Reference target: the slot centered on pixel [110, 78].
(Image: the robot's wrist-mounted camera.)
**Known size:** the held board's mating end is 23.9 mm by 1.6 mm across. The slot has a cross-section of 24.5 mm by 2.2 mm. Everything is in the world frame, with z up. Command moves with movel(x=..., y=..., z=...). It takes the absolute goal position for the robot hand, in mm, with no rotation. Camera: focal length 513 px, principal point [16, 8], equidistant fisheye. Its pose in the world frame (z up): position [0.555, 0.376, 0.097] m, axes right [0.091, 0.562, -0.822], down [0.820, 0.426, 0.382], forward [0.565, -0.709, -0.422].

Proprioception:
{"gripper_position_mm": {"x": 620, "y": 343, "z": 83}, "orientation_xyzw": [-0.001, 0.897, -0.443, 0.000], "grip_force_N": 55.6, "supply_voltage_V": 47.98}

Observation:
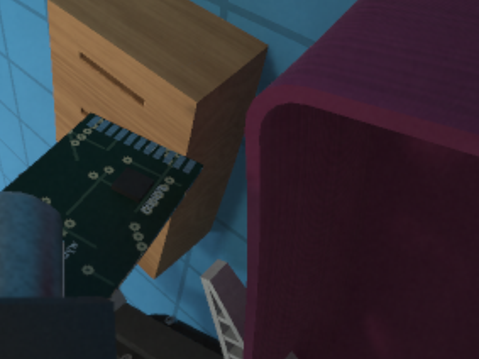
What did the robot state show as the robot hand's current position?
{"x": 620, "y": 343, "z": 83}

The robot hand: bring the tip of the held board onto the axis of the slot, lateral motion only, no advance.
movel(x=638, y=312, z=83)
